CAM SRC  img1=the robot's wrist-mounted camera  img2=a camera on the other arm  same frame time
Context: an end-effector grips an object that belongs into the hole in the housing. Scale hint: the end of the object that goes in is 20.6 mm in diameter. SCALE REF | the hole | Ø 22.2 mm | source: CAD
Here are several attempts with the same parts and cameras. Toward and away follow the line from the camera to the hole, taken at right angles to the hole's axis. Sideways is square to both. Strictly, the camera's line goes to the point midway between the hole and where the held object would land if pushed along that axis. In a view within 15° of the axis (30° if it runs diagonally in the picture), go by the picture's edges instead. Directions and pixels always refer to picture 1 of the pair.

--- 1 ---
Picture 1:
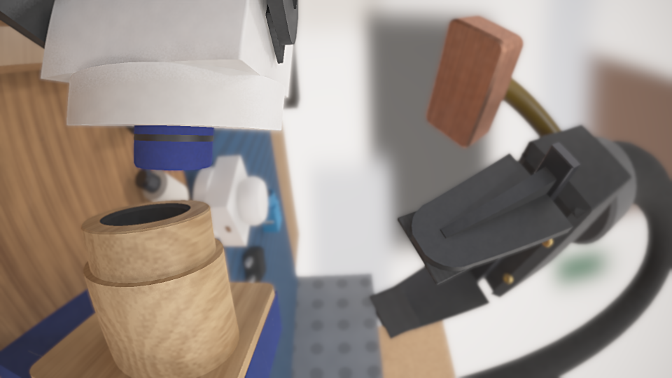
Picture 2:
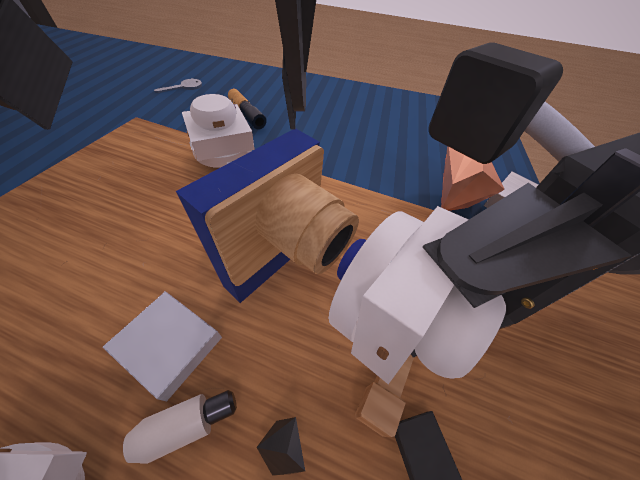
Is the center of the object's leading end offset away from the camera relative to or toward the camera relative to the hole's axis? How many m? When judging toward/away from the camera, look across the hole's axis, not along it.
0.001 m away

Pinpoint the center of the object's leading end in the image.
(172, 165)

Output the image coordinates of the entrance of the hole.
(145, 213)

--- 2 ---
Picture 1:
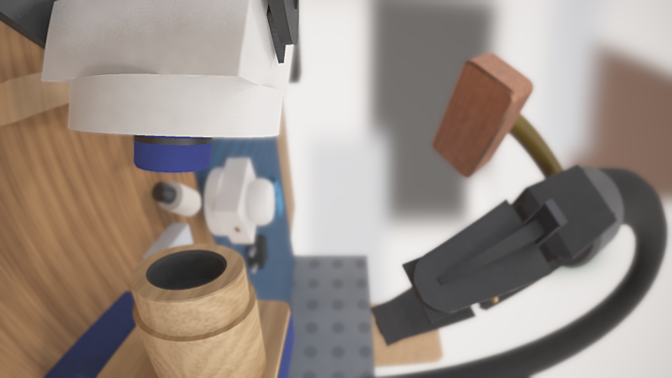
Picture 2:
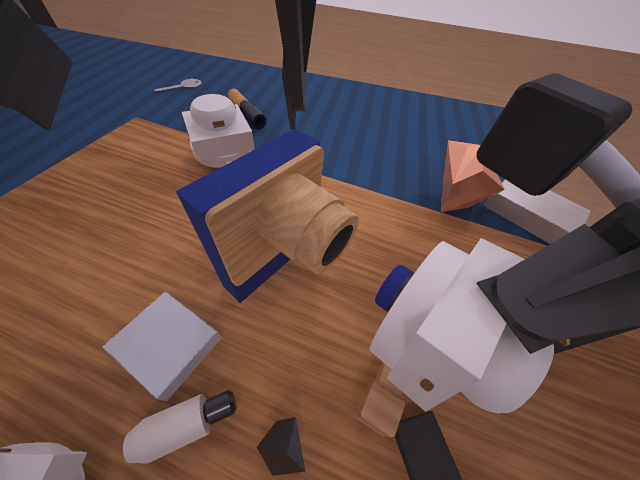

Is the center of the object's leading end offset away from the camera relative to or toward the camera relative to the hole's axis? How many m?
0.001 m away

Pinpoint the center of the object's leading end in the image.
(171, 165)

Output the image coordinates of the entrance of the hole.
(186, 267)
